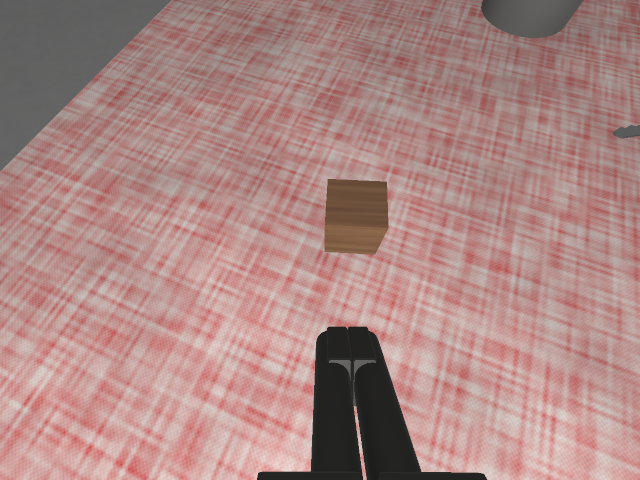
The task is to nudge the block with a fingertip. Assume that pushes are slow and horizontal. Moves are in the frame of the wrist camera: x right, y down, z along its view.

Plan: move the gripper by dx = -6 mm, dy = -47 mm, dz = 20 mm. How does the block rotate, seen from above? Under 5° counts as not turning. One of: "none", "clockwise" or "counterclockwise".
clockwise
